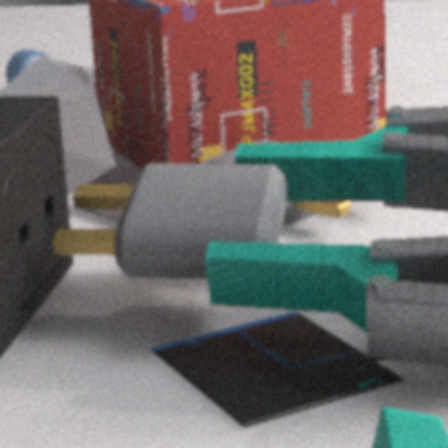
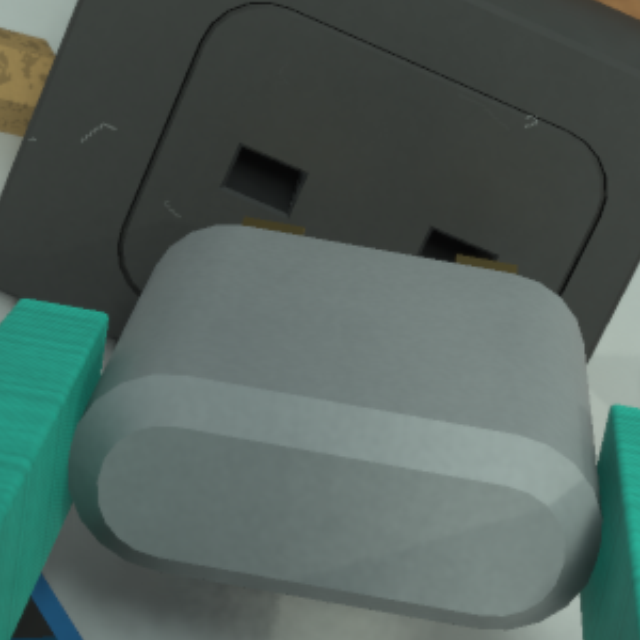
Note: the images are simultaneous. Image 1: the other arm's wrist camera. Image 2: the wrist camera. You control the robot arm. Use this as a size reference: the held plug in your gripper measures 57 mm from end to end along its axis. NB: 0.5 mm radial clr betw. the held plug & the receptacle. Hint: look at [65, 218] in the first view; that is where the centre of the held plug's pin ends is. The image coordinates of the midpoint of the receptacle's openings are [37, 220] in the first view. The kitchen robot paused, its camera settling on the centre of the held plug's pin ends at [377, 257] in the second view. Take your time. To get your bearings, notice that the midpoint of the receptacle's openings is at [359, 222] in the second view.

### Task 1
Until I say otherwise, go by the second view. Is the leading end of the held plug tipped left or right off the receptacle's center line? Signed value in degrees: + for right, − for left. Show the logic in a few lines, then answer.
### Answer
Leading end at [377, 257]
50 mm back along its center line: [338, 477]
If it were straight, that would be at [338, 477]
The difference has a component of 0.0 px left
At about 12.83 px/mm, that's 0.0 / 12.83 = 0.0 mm
Its back end leans asin(0.0 / 50) = 0° that way
=> 0
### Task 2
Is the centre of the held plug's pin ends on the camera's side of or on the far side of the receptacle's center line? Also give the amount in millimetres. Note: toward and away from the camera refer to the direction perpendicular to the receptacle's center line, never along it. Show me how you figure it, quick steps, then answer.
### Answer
The second view: leading end at [377, 257], receptacle at [359, 222]
The first view: leading end at [65, 218], receptacle at [37, 220]
Let g be the gap along the axis, d the offset away from the second view's camera, and s the offset to the right in the second view
s ≈ 2.6 mm
In the second view it looks 3.1 mm out along the axis: 0.33 g + 0.94 d - 0.02 s = 3.1
In the first view it looks 7.6 mm out along the axis: 0.95 g + 0.17 d + 0.27 s = 7.6
Solving: g = 7.1 mm, d = 0.9 mm
=> 0.9 mm to the far side
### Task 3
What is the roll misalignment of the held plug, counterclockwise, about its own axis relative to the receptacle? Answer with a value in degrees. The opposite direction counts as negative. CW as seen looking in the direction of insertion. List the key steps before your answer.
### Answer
Across its leading end, its midline runs from [242, 232] to [513, 281]
Matched to the receptacle, that would run from [251, 202] to [503, 311]
So it's rolled about 14° counterclockwise
=> 14
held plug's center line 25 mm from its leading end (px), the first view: [156, 219]
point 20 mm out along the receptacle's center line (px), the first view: [109, 221]
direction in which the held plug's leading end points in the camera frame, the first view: [-0.98, -0.02, 0.20]
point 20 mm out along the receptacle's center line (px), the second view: [344, 290]
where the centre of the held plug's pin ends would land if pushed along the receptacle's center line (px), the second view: [382, 234]
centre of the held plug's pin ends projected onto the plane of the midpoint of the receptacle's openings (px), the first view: [40, 217]
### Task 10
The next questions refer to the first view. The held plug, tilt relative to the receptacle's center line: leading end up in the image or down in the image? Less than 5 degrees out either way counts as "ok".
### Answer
ok
